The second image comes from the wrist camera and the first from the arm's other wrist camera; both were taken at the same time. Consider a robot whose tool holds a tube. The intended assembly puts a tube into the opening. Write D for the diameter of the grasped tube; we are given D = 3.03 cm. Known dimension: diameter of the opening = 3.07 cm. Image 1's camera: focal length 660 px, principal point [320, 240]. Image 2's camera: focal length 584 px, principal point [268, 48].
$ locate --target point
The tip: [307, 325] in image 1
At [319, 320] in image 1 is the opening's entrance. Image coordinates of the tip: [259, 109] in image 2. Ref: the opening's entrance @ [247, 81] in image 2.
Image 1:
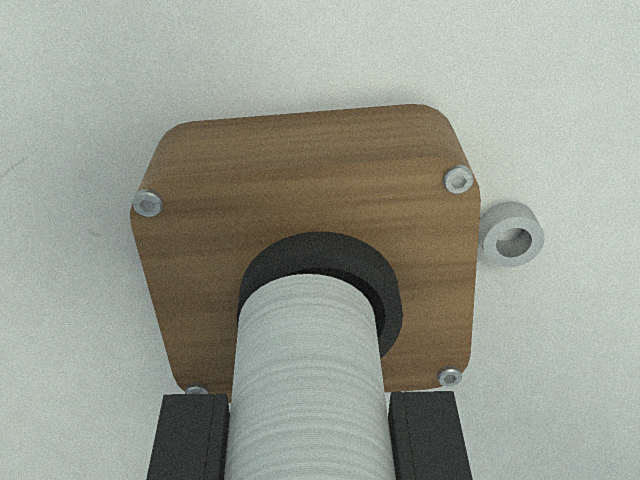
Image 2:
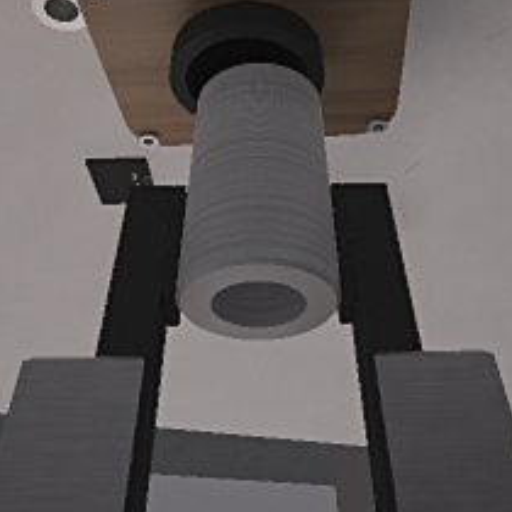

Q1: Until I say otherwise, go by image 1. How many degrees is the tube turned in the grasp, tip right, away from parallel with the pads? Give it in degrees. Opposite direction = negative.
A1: -1

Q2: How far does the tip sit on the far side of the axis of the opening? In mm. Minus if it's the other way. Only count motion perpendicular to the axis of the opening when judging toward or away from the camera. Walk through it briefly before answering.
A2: Image 1: tip at [307, 325], opening at [319, 320]
Image 2: tip at [259, 109], opening at [247, 81]
Let g be the gap along the axis, d the offset away from image 1's camera, and s the offset to the right in image 1
s ≈ -3.0 mm
In image 1 it looks 0.9 mm out along the axis: 0.65 g + 0.76 d + 0.01 s = 0.9
In image 2 it looks 6.7 mm out along the axis: 0.74 g - 0.67 d + 0.02 s = 6.7
Solving: g = 5.8 mm, d = -3.7 mm
So: -3.7

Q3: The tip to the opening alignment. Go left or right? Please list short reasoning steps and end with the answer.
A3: Tip at [307, 325], opening at [319, 320]
Gap along the axis ≈ 5.8 mm
Pushed straight in, it lands at [307, 308]
Its miss has a component of 12.7 px left
Scale that way ≈ 4.31 px/mm
Offset = 12.7 / 4.31 = 2.9 mm
So: Right

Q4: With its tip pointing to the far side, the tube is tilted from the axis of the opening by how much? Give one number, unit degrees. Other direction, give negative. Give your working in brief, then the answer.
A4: If it were straight, the tube would be seen about 41° from end-on
It's seen about 46° from end-on
Its rear end leans 46 - 41 = 5° to the far side, so its tip points to the near side
So: -5
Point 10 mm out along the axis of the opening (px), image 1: [320, 350]
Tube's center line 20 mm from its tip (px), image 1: [308, 397]
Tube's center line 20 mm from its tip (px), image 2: [259, 174]
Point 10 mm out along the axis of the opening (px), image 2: [247, 113]
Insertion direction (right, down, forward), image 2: [-0.02, -0.70, 0.71]
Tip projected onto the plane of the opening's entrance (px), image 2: [259, 91]

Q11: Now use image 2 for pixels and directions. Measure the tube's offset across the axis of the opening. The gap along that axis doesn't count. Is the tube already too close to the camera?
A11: No
